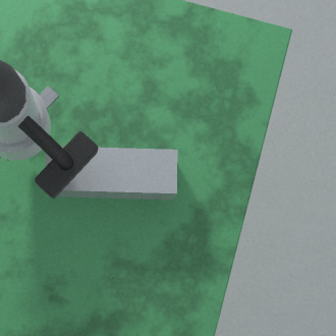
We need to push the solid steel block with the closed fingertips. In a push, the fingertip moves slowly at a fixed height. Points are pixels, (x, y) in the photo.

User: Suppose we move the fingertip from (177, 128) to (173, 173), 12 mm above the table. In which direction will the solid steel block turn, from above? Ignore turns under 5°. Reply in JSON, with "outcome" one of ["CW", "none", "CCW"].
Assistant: {"outcome": "CW"}
